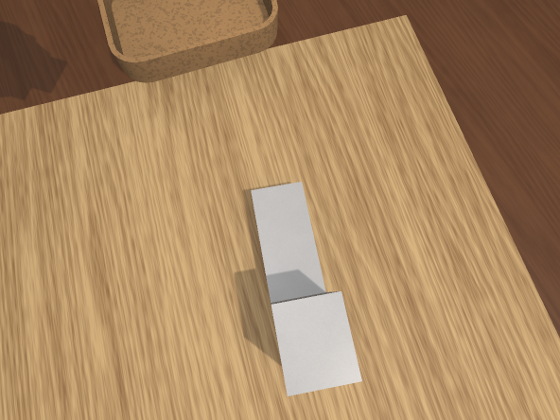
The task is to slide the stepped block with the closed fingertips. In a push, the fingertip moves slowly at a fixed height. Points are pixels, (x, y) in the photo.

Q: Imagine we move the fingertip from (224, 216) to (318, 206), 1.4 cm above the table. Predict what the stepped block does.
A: It slides, and turns clockwise by about 35° (seen from above).
